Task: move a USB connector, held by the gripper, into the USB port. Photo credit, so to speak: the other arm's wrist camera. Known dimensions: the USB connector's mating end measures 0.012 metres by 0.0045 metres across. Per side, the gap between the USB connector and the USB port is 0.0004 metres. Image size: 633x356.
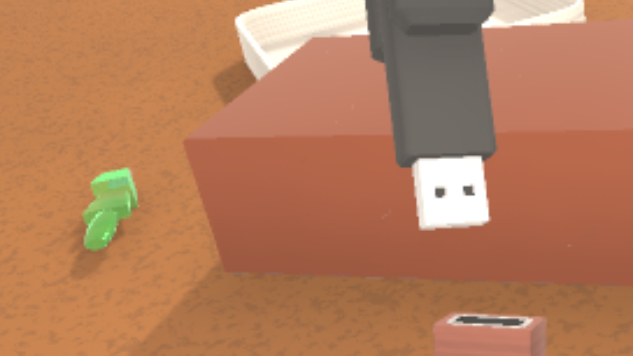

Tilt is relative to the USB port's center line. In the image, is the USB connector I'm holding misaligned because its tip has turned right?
Yes
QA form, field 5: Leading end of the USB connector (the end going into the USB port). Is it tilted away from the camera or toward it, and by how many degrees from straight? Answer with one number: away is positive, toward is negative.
-17°
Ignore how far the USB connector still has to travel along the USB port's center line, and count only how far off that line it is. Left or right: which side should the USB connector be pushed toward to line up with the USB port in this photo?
right
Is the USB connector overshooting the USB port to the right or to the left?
left
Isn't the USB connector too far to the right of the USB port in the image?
No
